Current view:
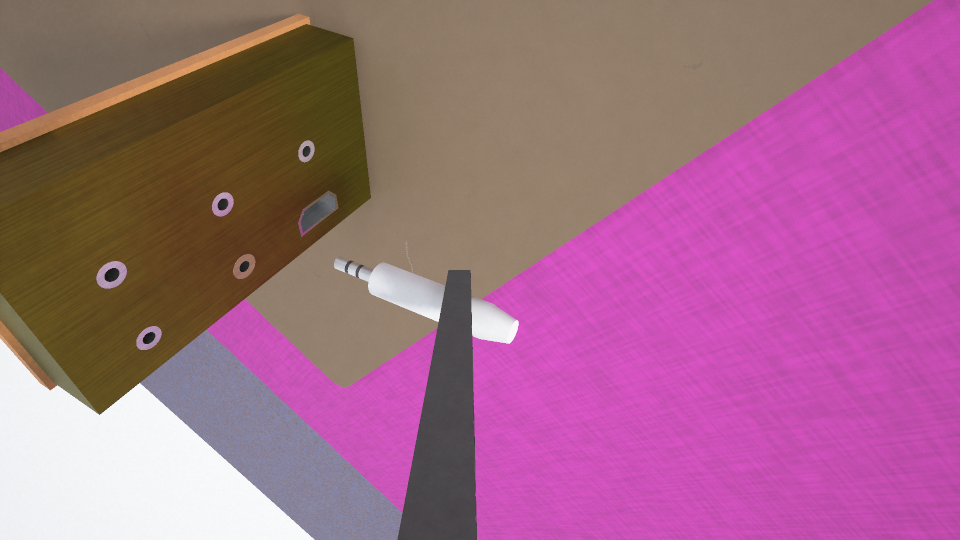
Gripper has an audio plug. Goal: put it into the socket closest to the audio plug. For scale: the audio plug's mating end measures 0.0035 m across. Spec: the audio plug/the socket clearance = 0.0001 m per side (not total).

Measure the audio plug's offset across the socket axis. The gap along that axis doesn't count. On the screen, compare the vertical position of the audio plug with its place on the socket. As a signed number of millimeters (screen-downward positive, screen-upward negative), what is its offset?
+1 mm
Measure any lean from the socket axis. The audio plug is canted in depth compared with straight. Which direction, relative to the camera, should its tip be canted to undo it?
Toward the camera
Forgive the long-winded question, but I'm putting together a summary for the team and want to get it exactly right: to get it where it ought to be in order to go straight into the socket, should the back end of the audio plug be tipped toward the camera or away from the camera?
Away
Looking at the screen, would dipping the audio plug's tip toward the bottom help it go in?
No
